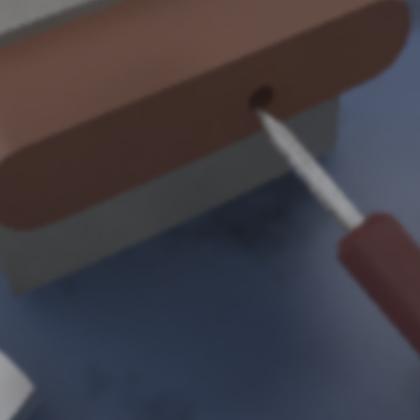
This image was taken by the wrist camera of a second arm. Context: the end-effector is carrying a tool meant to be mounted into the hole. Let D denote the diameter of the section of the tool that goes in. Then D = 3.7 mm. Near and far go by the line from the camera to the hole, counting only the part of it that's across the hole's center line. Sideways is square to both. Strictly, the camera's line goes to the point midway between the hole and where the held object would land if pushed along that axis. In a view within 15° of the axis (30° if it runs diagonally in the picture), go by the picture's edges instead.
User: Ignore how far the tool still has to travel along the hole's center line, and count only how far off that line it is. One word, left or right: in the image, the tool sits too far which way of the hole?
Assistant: left
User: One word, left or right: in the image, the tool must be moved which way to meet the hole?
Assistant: right
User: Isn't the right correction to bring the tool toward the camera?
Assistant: No
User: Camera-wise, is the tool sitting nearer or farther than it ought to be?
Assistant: nearer
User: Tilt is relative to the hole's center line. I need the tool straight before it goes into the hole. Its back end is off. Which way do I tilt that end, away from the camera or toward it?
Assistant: Toward the camera.
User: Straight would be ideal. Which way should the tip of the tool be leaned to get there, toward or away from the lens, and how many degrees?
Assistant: Away from the lens, 26°
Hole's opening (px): (261, 99)
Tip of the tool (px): (258, 110)
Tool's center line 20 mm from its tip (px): (333, 199)
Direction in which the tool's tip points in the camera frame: [-0.63, -0.73, 0.28]
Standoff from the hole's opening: 3 mm
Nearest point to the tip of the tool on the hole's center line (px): (270, 109)
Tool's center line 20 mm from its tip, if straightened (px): (324, 185)
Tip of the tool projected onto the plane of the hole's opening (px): (249, 99)
